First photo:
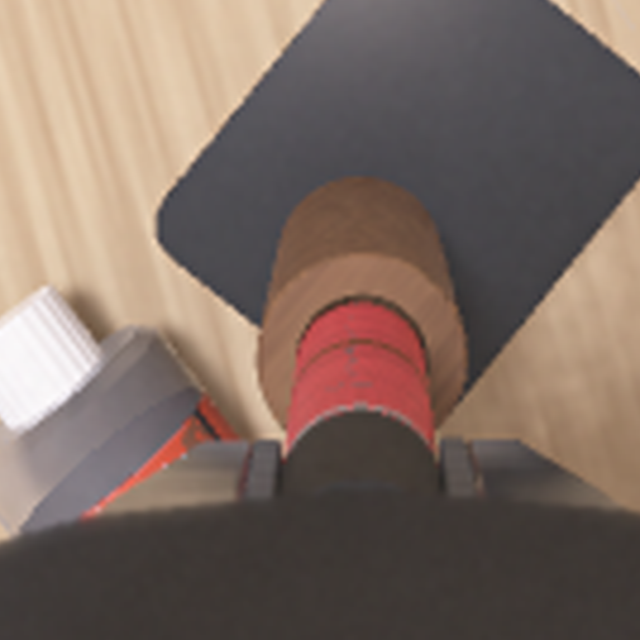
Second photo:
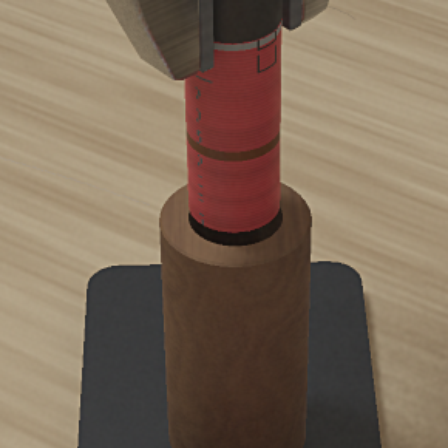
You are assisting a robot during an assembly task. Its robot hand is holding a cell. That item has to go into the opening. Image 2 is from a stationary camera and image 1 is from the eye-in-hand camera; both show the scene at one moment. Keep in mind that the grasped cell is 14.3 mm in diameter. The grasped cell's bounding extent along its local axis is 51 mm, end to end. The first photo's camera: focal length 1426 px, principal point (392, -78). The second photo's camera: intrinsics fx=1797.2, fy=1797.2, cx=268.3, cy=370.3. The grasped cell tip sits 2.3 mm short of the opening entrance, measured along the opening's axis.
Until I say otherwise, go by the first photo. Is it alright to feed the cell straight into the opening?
Yes. It's lined up and straight, so push it straight in.
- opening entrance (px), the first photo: (362, 359)
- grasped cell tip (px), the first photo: (360, 365)
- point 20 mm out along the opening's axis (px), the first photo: (363, 422)
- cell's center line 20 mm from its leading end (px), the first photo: (360, 431)
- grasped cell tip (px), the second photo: (234, 205)
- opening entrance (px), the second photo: (235, 216)
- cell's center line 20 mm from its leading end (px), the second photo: (233, 98)
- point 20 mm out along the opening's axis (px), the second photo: (234, 110)
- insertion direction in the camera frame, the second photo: [-0.01, 0.74, 0.68]
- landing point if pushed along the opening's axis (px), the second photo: (234, 217)
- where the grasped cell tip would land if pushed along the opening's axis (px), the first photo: (360, 359)
